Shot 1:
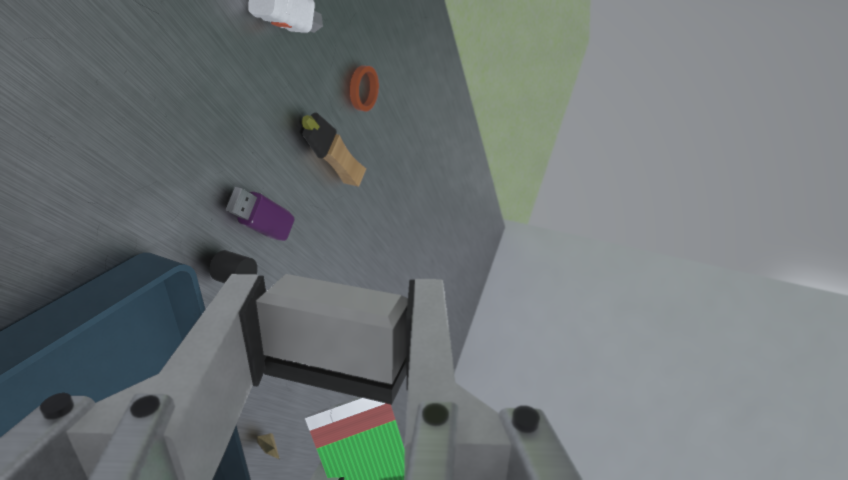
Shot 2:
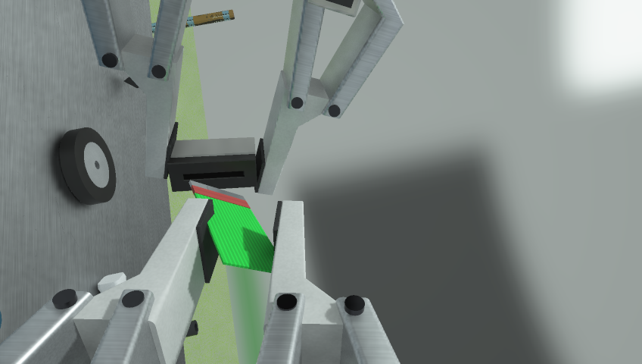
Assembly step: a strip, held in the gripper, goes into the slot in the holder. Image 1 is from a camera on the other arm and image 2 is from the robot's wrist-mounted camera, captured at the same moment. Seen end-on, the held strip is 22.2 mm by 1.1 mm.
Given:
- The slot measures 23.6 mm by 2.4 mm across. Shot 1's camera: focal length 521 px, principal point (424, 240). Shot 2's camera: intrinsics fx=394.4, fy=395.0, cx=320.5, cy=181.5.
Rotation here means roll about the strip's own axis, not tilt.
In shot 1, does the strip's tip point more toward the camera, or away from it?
toward
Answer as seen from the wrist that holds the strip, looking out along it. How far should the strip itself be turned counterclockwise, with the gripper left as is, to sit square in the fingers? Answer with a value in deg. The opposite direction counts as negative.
30
